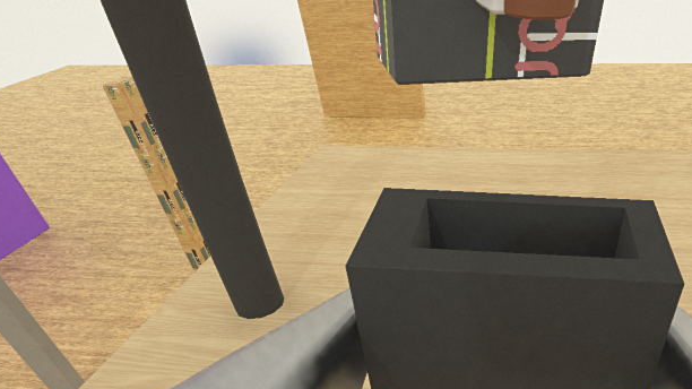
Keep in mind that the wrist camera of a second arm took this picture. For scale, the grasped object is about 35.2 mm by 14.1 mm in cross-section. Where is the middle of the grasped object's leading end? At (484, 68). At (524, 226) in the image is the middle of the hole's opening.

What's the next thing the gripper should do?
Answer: Tilt the grasped object's back end 3 degrees left, pivoting on its leading end. Twist it 25 degrees clockwise, as seen from its back end. Move the grasped object 8.4 mm right and 15.9 mm closer to the camera. Then push it straight in.
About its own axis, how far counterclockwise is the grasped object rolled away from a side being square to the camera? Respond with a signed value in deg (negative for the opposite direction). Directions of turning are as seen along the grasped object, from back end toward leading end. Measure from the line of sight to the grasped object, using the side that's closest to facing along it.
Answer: 21
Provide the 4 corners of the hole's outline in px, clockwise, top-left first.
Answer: (427, 198), (625, 207), (639, 259), (410, 247)
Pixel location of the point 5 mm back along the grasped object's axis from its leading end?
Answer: (486, 37)
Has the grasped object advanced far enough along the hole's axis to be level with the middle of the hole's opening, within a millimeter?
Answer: No
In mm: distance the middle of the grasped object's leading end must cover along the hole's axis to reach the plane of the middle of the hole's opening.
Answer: 22.4 mm
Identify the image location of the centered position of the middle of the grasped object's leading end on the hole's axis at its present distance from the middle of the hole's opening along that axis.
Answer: (533, 98)
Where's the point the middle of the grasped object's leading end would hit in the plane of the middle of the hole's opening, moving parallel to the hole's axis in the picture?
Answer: (483, 186)
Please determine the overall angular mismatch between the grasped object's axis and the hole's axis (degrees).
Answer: 3 degrees
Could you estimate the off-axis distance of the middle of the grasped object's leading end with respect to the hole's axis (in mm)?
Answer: 17.9 mm
